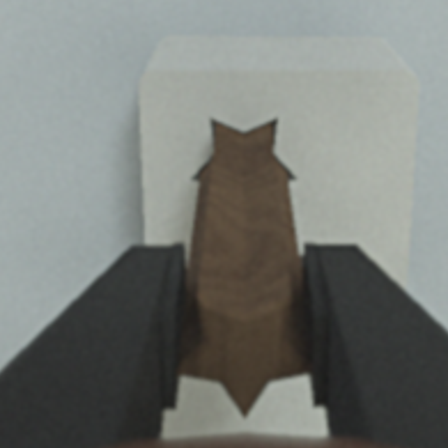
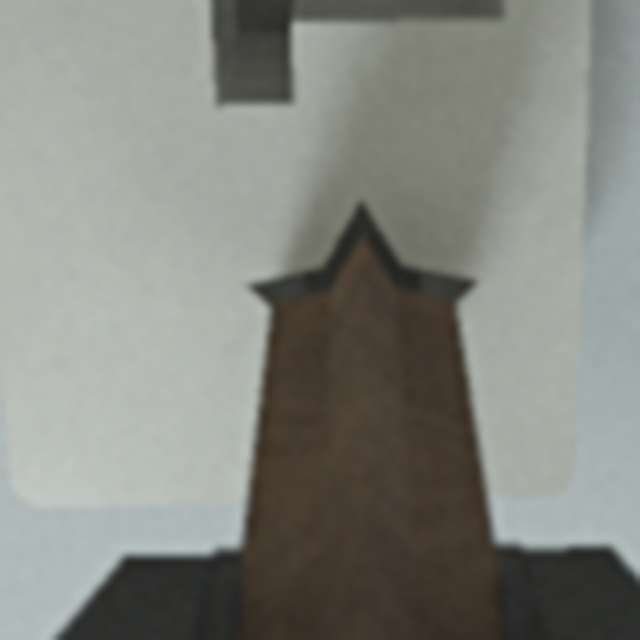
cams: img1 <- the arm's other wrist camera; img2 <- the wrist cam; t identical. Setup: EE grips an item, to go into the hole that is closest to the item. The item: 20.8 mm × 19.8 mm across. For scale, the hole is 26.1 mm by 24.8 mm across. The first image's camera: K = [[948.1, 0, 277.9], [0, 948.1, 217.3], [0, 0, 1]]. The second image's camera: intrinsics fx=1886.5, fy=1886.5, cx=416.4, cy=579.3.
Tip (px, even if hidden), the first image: x=243, y=157
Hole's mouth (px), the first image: x=244, y=162
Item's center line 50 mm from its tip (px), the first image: x=244, y=232
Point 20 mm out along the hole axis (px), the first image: x=244, y=188
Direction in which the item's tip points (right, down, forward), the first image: [-0.04, -0.34, 0.94]
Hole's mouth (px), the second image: x=363, y=318
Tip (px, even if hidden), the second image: x=364, y=329
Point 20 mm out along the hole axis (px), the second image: x=364, y=380
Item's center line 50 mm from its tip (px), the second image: x=367, y=513
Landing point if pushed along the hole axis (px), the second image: x=364, y=329
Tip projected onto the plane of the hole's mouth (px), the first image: x=243, y=157
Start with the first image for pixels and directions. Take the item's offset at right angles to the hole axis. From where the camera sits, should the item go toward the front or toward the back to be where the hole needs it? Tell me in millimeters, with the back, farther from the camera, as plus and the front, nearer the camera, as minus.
+1.2 mm
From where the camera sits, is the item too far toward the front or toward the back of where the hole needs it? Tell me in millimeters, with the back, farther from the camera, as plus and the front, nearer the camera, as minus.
-1.2 mm
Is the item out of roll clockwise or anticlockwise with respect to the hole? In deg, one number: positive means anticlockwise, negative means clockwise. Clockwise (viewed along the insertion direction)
0.0
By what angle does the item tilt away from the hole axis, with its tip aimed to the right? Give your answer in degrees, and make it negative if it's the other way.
0.0
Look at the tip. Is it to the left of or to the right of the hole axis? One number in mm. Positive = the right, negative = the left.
0.0
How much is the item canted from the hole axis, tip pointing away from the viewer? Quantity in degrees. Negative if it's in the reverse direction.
0.2
